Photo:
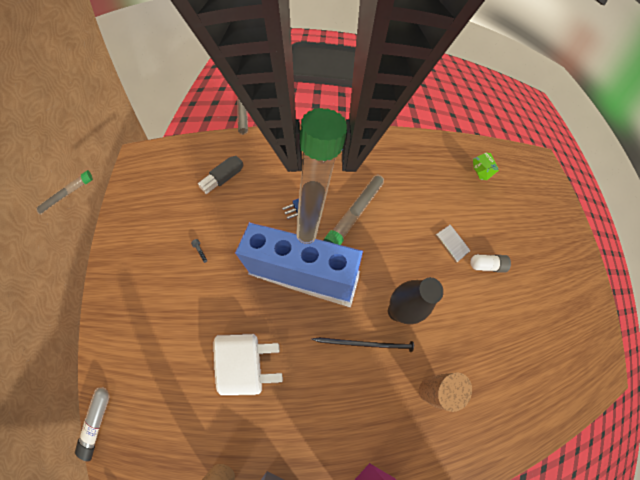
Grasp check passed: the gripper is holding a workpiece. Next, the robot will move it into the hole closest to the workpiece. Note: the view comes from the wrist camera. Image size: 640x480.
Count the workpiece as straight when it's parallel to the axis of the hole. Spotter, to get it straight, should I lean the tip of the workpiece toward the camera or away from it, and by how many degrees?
Toward the camera, 7.3°
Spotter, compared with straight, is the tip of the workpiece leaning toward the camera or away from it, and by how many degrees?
Away from the camera, 7.3°
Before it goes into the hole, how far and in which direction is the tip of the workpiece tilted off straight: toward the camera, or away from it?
7.3° away from the camera
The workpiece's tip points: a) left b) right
a
